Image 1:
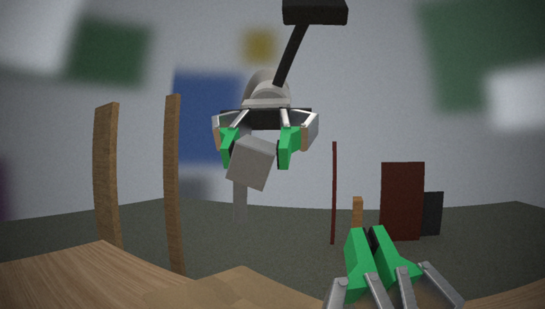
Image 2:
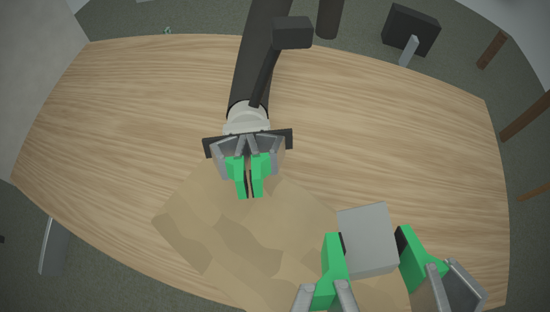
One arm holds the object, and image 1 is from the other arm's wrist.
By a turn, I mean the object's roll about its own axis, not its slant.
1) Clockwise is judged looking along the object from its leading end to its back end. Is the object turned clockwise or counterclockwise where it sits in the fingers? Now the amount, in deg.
clockwise, 19.8°
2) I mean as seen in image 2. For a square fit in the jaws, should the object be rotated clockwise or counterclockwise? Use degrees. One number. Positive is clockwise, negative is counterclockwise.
19.8
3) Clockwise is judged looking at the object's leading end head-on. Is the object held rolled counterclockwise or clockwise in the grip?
clockwise
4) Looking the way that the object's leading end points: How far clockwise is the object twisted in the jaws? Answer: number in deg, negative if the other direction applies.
-19.8
